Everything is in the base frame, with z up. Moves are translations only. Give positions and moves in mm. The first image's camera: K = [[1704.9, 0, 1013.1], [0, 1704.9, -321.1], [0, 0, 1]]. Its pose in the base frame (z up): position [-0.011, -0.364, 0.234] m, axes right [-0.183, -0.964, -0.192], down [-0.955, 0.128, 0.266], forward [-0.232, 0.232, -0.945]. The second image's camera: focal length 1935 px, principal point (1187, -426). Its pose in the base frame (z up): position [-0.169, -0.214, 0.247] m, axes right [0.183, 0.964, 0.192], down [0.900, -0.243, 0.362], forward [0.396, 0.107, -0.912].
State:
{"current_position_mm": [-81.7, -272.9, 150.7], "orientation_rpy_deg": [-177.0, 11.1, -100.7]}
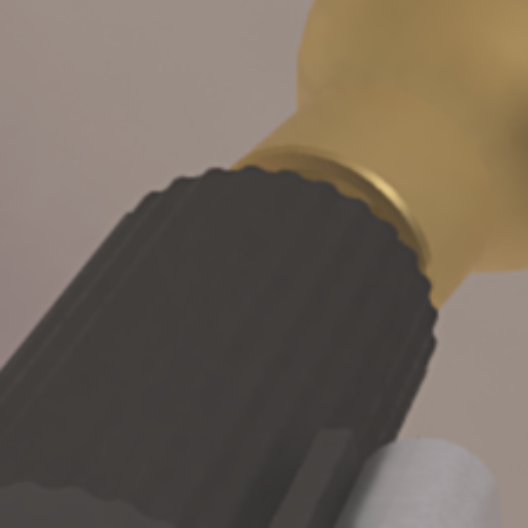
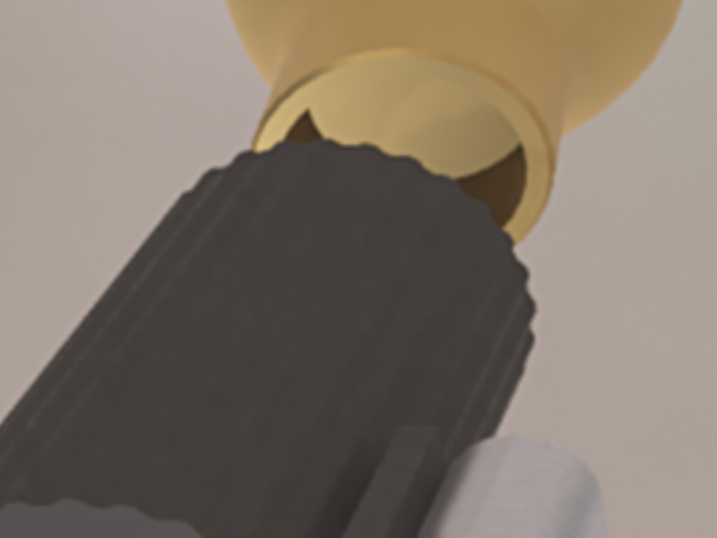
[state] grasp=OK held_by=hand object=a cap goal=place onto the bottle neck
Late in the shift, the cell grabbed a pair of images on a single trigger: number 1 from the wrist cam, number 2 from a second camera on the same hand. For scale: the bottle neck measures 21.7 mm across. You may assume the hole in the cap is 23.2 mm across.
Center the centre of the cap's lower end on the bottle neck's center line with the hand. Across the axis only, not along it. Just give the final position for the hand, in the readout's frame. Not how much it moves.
[-83.8, -269.9, 150.7]
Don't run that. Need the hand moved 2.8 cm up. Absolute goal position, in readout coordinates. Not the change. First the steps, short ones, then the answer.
Now at [-81.7, -272.9, 150.7]
Move by [0.0, 0.0, 28.0]
x: -81.7 + 0.0 = -81.7
y: -272.9 + 0.0 = -272.9
z: 150.7 + 28.0 = 178.7
Final answer: [-81.7, -272.9, 178.7]
